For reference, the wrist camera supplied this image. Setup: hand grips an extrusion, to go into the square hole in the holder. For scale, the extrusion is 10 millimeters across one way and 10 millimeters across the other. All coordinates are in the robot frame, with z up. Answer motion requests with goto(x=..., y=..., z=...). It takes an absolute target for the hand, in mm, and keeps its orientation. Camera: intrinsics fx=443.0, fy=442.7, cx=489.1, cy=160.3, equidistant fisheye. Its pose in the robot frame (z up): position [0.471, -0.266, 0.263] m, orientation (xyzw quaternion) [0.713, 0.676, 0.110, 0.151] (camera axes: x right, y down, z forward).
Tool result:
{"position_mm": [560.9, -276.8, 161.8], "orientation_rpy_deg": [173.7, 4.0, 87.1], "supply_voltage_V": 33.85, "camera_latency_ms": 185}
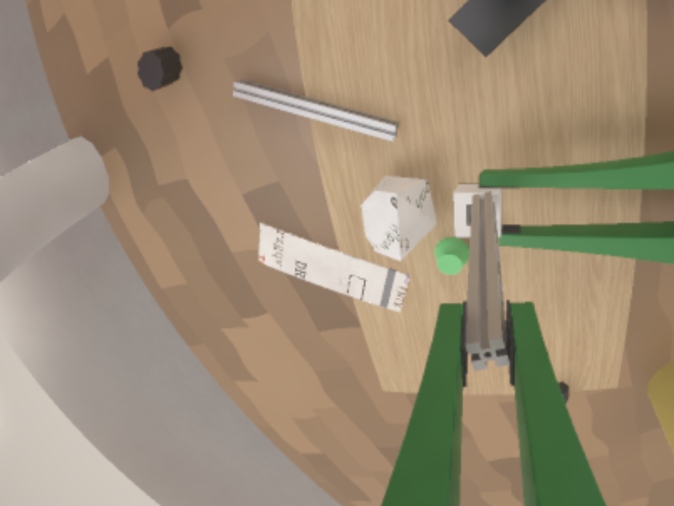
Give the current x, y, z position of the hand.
[560.9, -276.8, 161.8]

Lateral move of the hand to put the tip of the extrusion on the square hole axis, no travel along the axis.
goto(x=567.9, y=-280.7, z=163.4)
